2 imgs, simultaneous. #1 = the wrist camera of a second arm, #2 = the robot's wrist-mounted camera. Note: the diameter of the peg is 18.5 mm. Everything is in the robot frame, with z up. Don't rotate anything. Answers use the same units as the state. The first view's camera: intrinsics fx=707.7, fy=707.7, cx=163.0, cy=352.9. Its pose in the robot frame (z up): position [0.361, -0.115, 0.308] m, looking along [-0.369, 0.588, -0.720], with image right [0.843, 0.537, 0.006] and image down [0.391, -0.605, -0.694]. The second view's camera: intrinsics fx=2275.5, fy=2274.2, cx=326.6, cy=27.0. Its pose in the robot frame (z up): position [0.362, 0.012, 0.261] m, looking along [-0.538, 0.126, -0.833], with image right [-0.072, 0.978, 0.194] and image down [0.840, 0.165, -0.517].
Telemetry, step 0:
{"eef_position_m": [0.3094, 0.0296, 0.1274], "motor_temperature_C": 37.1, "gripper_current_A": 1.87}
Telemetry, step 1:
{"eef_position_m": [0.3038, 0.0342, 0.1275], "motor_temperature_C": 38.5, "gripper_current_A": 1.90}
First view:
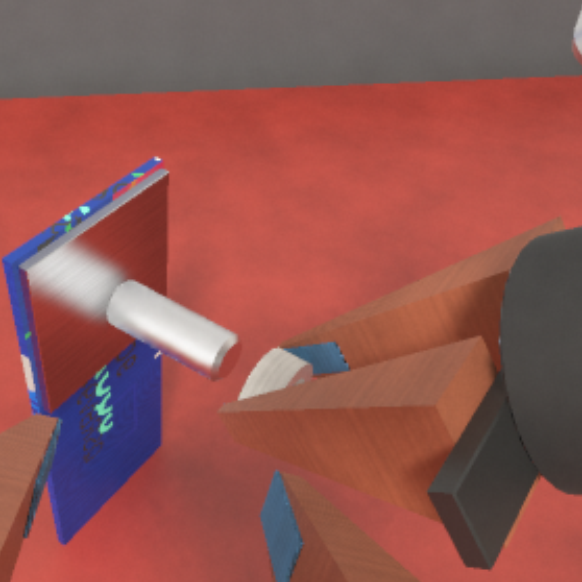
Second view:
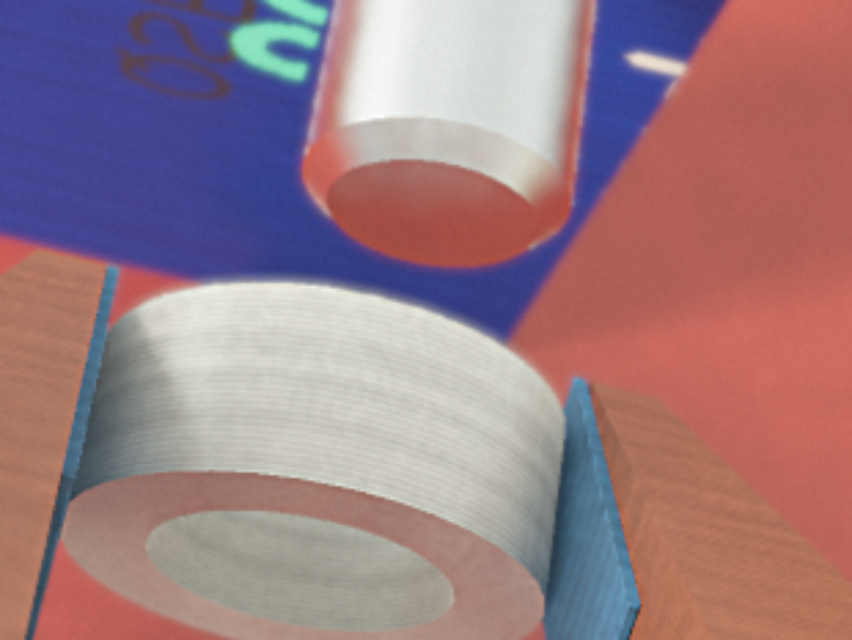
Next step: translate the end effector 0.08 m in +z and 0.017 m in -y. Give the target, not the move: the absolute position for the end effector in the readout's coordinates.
[0.3038, 0.0172, 0.2075]
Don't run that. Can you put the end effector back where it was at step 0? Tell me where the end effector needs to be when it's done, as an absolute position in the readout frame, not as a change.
[0.3094, 0.0296, 0.1274]
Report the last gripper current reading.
1.90 A
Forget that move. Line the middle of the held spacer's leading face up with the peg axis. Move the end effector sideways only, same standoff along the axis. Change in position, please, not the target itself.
[0.0004, 0.0046, -0.0005]
